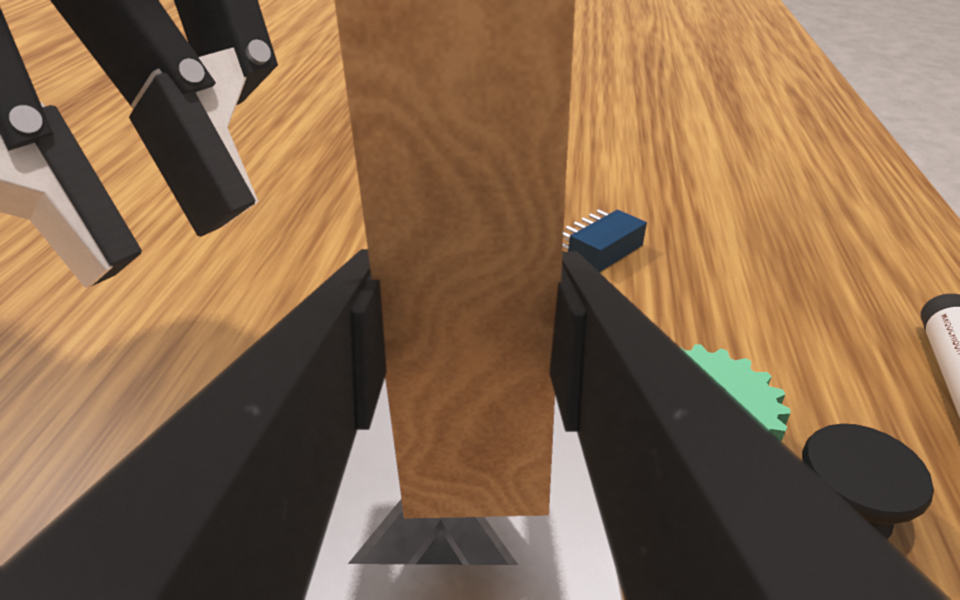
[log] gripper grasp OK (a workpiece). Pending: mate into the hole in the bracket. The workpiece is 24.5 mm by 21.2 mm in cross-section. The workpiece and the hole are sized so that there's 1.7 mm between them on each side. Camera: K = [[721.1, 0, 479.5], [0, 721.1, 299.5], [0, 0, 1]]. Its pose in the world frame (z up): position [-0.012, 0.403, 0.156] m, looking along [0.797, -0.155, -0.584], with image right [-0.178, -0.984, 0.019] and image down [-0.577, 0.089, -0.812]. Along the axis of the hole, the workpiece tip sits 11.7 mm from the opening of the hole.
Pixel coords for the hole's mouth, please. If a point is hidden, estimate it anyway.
(435, 523)
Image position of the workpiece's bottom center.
(476, 483)
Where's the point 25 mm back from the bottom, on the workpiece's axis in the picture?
(472, 378)
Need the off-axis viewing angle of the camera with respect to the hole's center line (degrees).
37
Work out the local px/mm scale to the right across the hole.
5.4
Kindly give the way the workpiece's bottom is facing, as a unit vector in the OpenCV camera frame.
[0.02, 0.81, 0.58]
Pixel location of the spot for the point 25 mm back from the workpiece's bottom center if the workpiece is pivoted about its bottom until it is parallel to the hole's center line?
(478, 377)
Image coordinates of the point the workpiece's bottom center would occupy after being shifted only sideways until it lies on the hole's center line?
(434, 481)
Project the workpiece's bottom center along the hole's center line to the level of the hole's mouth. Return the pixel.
(475, 525)
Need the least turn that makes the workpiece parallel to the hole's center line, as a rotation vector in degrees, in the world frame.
[2, 0, 0]
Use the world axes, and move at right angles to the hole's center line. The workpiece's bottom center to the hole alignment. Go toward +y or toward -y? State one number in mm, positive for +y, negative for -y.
+7.3
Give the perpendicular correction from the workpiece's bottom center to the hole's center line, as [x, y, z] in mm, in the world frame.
[1.7, 7.3, 0.0]
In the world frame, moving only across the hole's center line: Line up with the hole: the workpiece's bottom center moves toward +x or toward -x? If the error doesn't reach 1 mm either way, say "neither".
+x
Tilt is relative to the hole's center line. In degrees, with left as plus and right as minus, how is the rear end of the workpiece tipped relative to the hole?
+2°
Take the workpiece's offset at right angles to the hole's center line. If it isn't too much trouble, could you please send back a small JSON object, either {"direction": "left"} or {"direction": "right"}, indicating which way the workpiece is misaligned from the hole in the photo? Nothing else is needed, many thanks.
{"direction": "right"}
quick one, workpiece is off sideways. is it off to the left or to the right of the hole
to the right
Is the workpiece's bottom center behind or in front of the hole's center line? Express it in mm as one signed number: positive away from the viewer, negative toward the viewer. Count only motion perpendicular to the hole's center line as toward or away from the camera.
-0.6
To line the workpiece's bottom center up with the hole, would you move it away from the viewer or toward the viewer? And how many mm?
0.6 mm away
